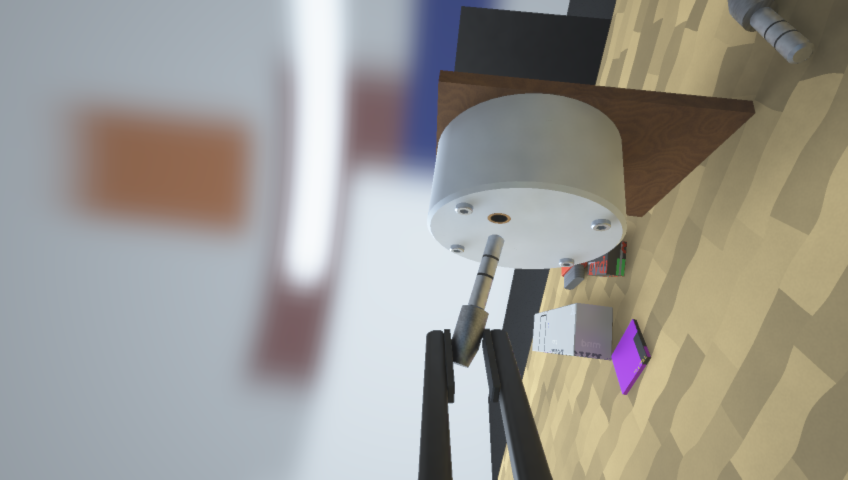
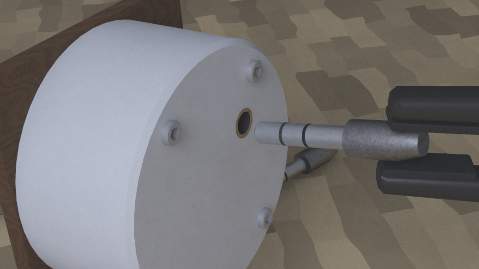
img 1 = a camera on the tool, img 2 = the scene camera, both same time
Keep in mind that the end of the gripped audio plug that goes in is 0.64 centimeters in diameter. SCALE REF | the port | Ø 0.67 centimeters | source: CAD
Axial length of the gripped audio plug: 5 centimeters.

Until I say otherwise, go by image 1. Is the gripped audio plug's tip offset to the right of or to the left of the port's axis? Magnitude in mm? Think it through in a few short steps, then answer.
Tip at [496, 236], port at [499, 218]
Gap along the axis ≈ 6.7 mm
Pushed straight in, it lands at [498, 221]
Its miss has a component of 0.7 px to the left
Scale that way ≈ 2.61 px/mm
Offset = 0.7 / 2.61 = 0.3 mm
Answer: left, 0.3 mm

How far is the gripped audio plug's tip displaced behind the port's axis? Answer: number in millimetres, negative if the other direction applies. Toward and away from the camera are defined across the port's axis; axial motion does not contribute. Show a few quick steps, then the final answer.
Image 1: tip at [496, 236], port at [499, 218]
Image 2: tip at [259, 132], port at [244, 123]
Let g be the gap along the axis, d the offset away from image 1's camera, and s the offset to the right in image 1
s ≈ -0.3 mm
In image 1 it looks 7.2 mm out along the axis: 0.89 g + 0.46 d = 7.2
In image 2 it looks 4.7 mm out along the axis: 0.87 g - 0.38 d + 0.32 s = 4.7
Solving: g = 6.7 mm, d = 2.7 mm
Answer: 2.7

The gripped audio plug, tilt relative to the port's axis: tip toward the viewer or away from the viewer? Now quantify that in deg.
toward, 1°

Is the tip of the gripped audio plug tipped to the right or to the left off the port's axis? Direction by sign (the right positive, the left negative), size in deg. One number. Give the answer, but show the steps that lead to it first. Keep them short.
Tip at [496, 236]
50 mm back along its center line: [459, 364]
If it were straight, that would be at [487, 370]
The difference has a component of 28.5 px to the left
At about 2.95 px/mm, that's 28.5 / 2.95 = 9.7 mm
Its rear end leans asin(9.7 / 50) = 11° that way, so its tip points to the right
Answer: 11
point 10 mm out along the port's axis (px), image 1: [497, 242]
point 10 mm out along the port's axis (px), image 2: [274, 130]
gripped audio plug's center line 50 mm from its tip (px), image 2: [423, 142]
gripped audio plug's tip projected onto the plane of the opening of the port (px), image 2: [239, 127]
